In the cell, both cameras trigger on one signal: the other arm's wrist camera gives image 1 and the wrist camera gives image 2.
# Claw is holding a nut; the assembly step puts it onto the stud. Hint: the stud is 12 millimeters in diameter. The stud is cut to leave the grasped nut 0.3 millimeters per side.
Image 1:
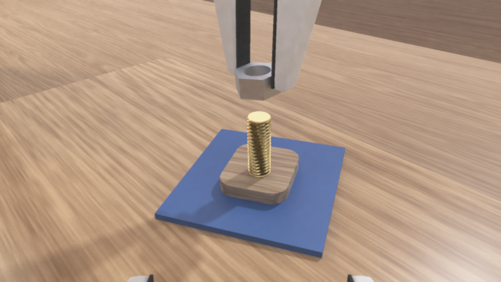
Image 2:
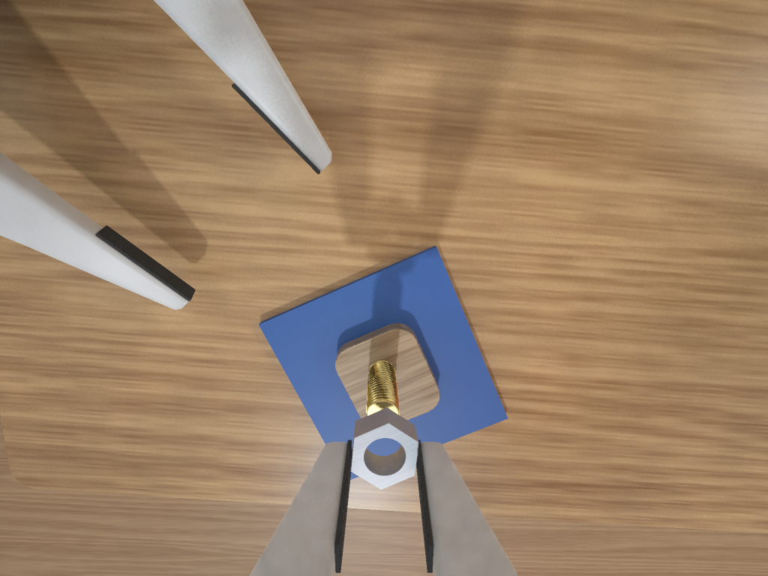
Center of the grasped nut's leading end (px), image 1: (258, 90)
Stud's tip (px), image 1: (258, 116)
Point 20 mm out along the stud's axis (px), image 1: (258, 77)
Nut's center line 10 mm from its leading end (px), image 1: (257, 70)
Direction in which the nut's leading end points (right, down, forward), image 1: [0.08, 0.84, 0.54]
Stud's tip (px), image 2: (382, 415)
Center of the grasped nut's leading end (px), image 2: (383, 438)
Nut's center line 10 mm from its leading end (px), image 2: (384, 456)
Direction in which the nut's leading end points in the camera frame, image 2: [-0.04, -0.21, 0.98]
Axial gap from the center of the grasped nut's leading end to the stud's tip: 13.5 mm
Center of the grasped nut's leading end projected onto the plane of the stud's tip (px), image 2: (383, 415)
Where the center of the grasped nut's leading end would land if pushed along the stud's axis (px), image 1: (258, 116)
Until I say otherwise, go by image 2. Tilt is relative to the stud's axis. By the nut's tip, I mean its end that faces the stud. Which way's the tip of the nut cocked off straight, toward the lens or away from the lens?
Away
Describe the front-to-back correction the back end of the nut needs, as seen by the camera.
Leaning away from the camera
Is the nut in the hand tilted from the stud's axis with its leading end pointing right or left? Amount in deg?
Left, 2°
